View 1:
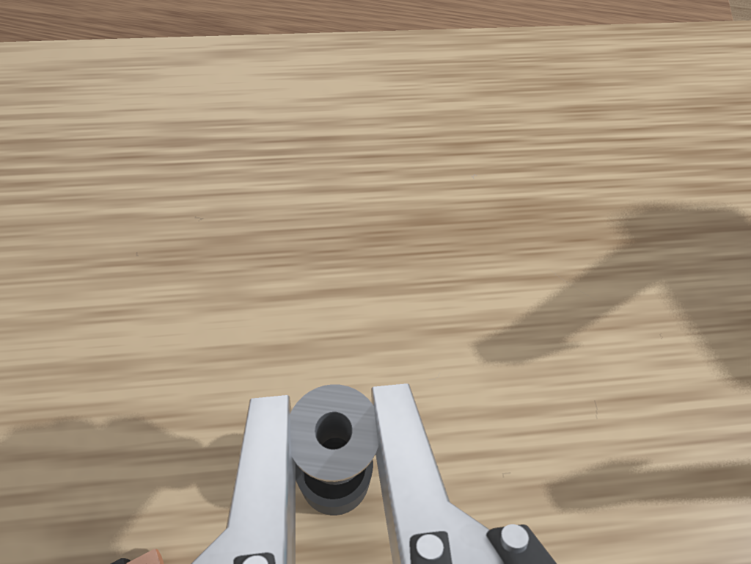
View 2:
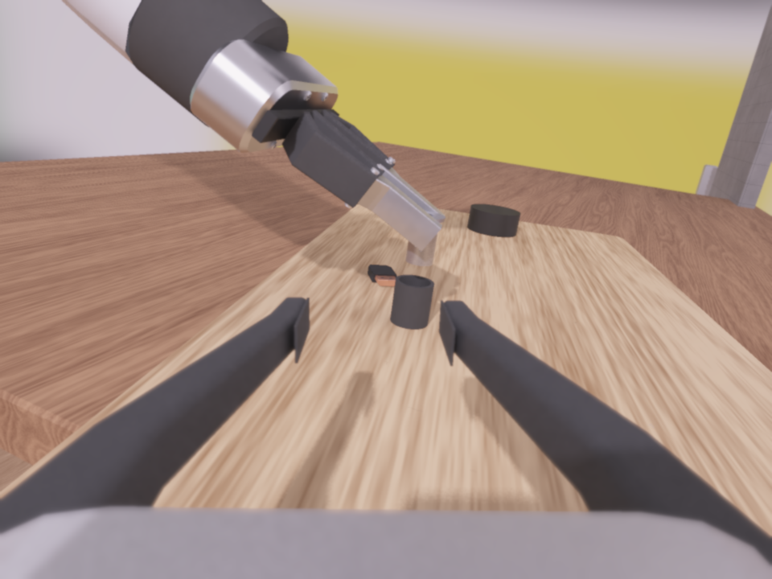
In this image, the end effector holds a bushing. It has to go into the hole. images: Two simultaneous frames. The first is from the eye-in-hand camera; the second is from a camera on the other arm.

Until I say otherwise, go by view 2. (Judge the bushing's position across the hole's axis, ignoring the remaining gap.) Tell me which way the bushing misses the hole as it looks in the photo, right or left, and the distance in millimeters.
Right, 1 millimeter

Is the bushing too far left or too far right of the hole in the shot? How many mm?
Right, 1 mm

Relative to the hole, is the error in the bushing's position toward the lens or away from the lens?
Toward the lens
